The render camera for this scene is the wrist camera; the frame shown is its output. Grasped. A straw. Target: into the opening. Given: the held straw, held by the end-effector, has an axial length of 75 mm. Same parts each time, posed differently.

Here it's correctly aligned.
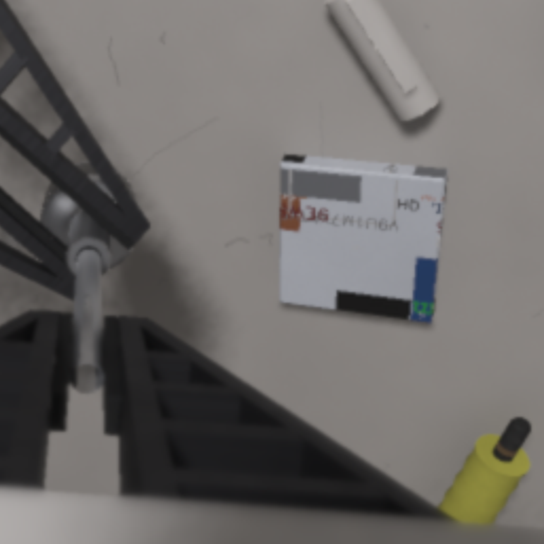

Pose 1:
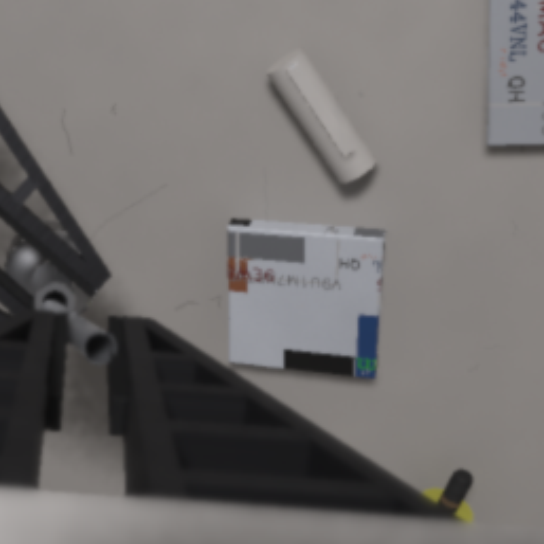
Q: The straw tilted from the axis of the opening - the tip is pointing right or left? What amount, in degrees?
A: left, 4.1°

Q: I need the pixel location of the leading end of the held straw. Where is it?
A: (50, 312)

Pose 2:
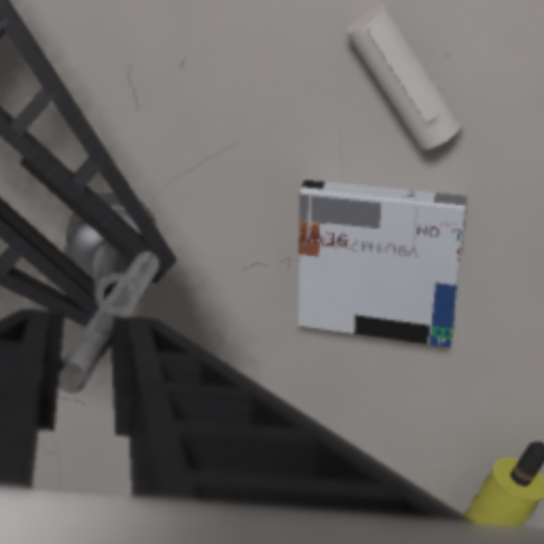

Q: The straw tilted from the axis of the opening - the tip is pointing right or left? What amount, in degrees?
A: right, 10.7°

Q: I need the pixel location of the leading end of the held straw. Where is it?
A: (146, 263)

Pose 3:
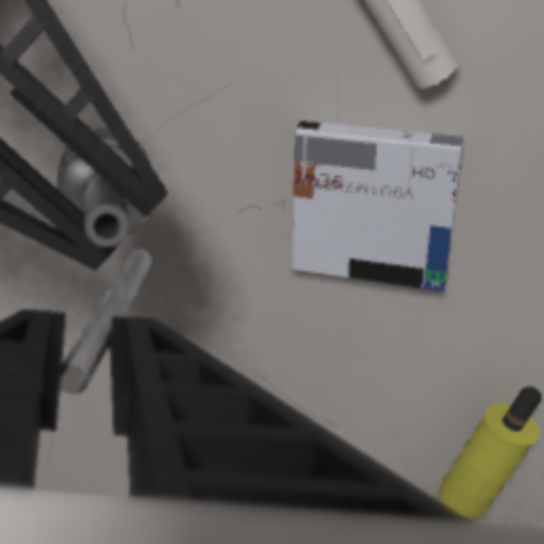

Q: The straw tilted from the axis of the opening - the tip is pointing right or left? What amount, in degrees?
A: right, 9.3°

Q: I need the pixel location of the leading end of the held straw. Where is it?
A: (139, 260)

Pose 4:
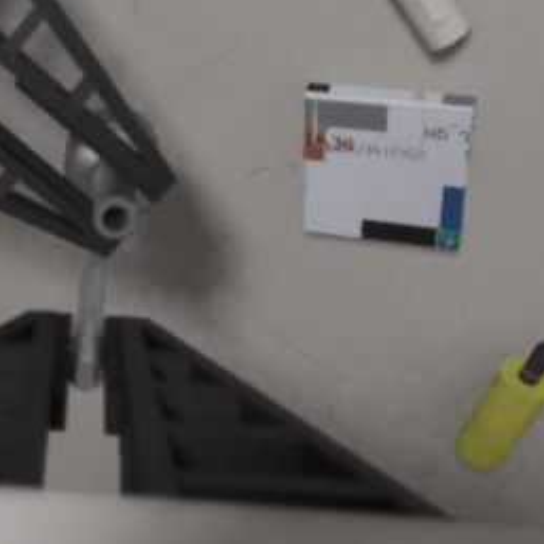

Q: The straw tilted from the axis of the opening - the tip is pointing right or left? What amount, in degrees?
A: right, 0.5°

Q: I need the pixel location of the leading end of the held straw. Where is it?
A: (93, 264)
